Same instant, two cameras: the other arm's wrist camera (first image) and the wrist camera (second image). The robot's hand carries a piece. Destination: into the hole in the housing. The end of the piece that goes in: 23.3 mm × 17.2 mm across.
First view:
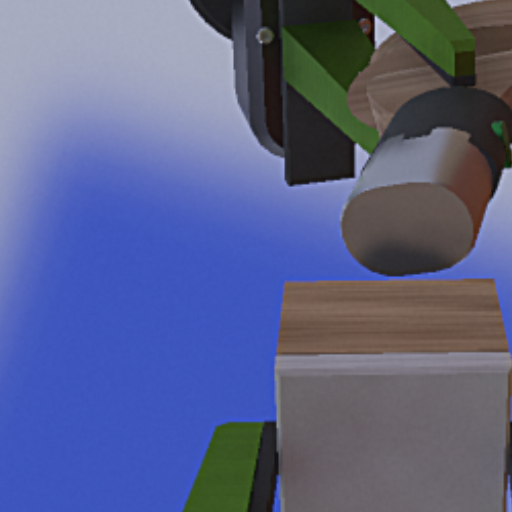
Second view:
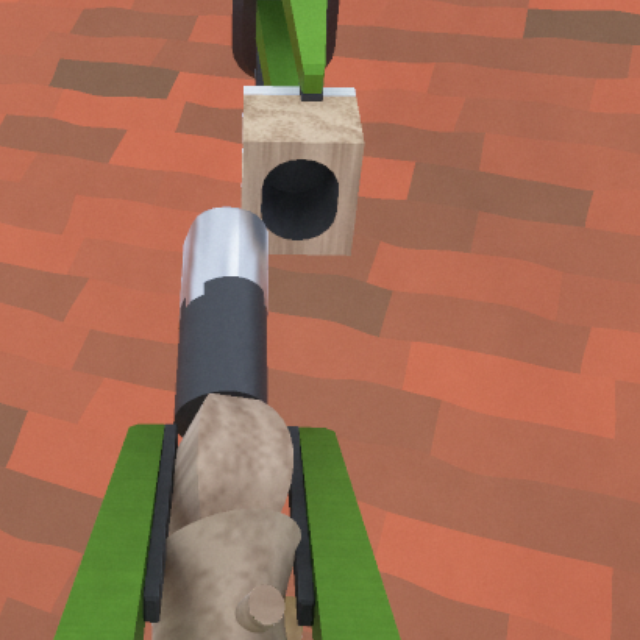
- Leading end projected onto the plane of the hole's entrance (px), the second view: [225, 209]
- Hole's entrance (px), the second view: [299, 201]
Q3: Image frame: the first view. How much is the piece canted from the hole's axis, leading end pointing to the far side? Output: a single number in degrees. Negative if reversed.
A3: -1
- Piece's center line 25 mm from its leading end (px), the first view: [434, 167]
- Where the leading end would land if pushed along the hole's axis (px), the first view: [408, 259]
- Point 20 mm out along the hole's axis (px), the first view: [386, 288]
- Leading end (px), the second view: [224, 236]
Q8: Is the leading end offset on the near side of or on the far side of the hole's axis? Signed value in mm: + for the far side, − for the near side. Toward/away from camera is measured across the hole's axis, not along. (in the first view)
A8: -16.7
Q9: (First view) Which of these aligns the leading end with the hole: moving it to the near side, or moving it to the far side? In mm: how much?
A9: Far side, 16.7 mm
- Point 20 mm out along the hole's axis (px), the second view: [303, 259]
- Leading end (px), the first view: [406, 230]
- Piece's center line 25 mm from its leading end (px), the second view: [222, 335]
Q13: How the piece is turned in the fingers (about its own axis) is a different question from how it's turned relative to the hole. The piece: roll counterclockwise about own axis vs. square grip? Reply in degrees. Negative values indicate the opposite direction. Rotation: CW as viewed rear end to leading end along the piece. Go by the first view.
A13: -15
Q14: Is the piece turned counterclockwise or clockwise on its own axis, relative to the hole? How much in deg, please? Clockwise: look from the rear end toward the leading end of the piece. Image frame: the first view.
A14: Clockwise, 15°
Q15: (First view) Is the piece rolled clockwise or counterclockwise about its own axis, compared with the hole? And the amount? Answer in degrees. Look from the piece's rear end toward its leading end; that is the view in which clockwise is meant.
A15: Clockwise, 15°
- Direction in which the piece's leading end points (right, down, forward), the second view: [0.02, -0.78, 0.63]
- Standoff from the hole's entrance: 9.6 mm
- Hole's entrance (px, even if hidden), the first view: [389, 352]
